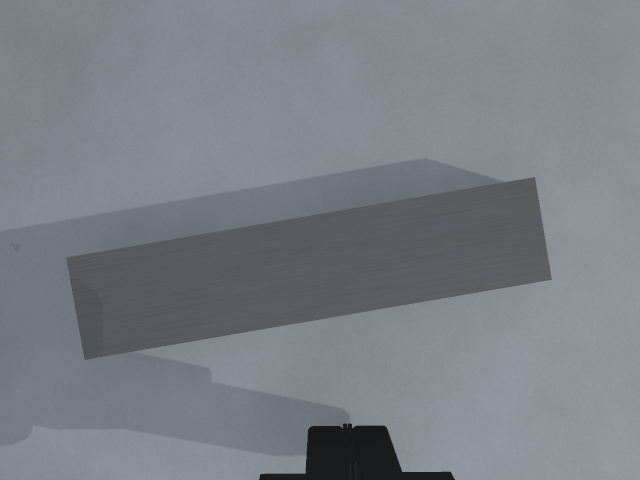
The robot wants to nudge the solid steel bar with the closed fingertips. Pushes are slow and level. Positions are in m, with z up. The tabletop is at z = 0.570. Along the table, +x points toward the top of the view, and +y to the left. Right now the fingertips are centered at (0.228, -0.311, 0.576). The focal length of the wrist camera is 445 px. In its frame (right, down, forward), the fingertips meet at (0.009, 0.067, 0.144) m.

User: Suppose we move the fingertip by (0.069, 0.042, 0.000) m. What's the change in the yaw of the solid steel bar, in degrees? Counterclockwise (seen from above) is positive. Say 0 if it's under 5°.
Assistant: -28
